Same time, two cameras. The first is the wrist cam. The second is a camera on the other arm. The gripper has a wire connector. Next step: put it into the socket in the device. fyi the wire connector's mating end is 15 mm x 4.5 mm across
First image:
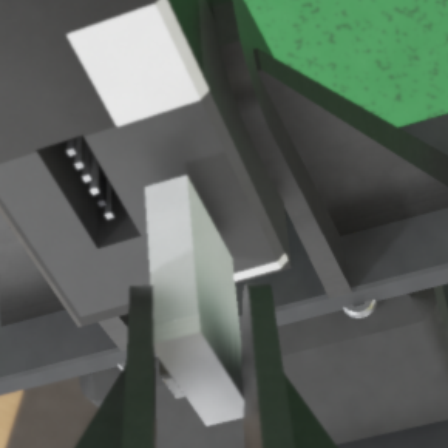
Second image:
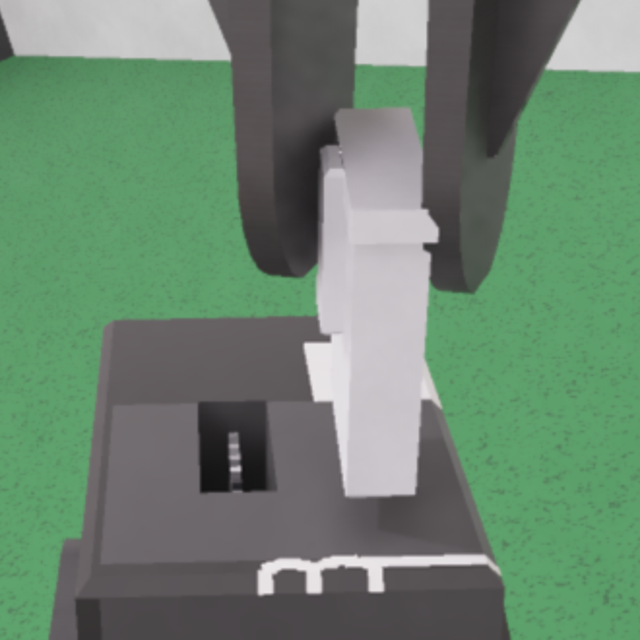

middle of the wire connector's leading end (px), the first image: (190, 222)
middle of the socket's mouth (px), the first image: (90, 194)
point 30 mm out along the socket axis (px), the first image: (85, 422)
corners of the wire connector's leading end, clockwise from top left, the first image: (145, 185), (186, 173), (231, 256), (193, 266)
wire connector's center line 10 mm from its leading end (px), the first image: (196, 298)
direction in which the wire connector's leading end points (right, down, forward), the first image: [-0.04, -0.82, 0.57]
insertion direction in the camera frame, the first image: [-0.01, -0.76, 0.65]
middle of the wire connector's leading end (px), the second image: (370, 439)
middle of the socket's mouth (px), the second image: (235, 444)
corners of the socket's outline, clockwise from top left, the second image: (197, 401), (266, 400), (277, 491), (200, 493)
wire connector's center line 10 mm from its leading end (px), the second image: (376, 306)
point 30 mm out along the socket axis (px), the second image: (230, 2)
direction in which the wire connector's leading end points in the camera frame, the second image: [0.02, 0.78, 0.62]
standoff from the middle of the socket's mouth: 2.6 mm
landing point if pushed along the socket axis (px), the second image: (369, 474)
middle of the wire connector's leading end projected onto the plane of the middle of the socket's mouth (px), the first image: (189, 204)
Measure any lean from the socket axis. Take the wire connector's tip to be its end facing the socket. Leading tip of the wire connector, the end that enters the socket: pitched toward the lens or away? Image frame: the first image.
Toward the lens
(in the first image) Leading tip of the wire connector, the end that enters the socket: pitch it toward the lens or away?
Away
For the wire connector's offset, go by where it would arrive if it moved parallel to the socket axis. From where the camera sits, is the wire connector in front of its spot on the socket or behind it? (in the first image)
behind
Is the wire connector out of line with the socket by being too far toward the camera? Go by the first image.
No
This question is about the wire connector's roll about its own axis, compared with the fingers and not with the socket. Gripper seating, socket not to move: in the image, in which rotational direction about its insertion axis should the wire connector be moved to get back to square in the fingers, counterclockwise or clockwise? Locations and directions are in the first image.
Clockwise
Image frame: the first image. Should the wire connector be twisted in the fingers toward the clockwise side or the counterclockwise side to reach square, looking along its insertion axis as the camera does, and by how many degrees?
the clockwise side, 20 degrees
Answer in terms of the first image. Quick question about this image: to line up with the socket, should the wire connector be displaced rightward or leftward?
It should be displaced leftward.
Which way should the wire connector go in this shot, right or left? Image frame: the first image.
It should go left.
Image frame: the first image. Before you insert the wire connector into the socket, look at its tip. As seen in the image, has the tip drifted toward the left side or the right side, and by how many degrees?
The left side, 2 degrees
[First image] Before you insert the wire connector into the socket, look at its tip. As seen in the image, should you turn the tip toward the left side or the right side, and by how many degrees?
The right side, 2 degrees
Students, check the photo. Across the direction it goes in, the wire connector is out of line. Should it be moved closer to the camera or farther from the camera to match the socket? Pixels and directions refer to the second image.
Farther
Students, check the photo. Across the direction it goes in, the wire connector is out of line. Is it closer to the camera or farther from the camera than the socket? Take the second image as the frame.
Closer
